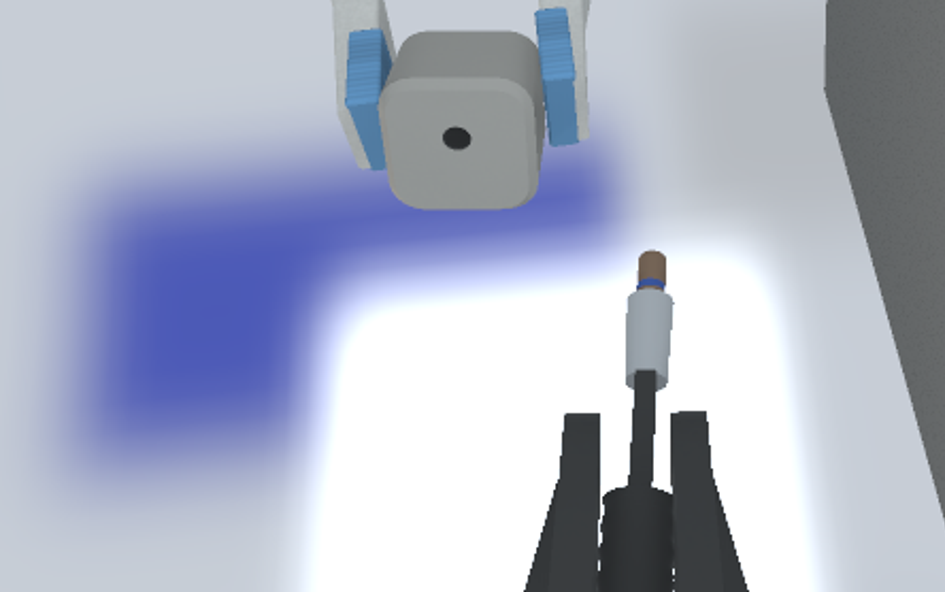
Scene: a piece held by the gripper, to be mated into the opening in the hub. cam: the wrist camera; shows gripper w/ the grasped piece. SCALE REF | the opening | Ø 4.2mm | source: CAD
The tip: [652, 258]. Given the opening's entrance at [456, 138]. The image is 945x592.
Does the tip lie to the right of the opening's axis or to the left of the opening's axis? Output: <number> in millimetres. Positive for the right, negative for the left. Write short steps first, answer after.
Tip at [652, 258], opening at [456, 138]
Gap along the axis ≈ 28.9 mm
Pushed straight in, it lands at [649, 130]
Its miss has a component of 190.5 px to the right
Scale that way ≈ 6.27 px/mm
Offset = 190.5 / 6.27 = 30.4 mm
Answer: 30.4
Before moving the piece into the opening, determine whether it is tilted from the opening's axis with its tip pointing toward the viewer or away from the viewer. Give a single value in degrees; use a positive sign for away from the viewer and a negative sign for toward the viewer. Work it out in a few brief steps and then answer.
Tip at [652, 258]
30 mm back along its center line: [640, 491]
If it were straight, that would be at [657, 457]
The difference has a component of 42.3 px away from the viewer
At about 6.14 px/mm, that's 42.3 / 6.14 = 6.9 mm
Its back end leans asin(6.9 / 30) = 13° that way, so its tip points toward the viewer
Answer: -13
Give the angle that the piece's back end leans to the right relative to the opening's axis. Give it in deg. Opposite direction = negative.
-2
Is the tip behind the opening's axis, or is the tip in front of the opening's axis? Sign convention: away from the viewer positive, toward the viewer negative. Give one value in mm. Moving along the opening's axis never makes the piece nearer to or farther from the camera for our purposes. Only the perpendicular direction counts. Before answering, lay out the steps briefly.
Tip at [652, 258], opening at [456, 138]
Gap along the axis ≈ 28.9 mm
Pushed straight in, it lands at [649, 130]
Its miss has a component of 29.1 px toward the viewer
Scale that way ≈ 5.09 px/mm
Offset = 29.1 / 5.09 = 5.7 mm
Answer: -5.7
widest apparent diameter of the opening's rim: 27 px
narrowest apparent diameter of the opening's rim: 21 px
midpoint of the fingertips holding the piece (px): [635, 424]
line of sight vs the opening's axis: 38°
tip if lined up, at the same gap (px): [421, 268]
